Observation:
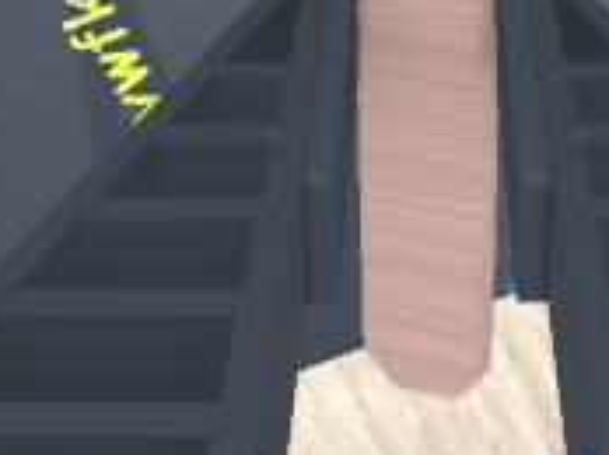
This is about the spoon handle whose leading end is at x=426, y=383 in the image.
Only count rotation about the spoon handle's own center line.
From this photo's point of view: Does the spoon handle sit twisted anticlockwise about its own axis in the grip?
no

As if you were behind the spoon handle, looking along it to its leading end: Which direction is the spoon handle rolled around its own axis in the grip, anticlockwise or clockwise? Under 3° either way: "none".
clockwise

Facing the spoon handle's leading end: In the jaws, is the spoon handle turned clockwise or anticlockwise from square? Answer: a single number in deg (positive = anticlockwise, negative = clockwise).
19
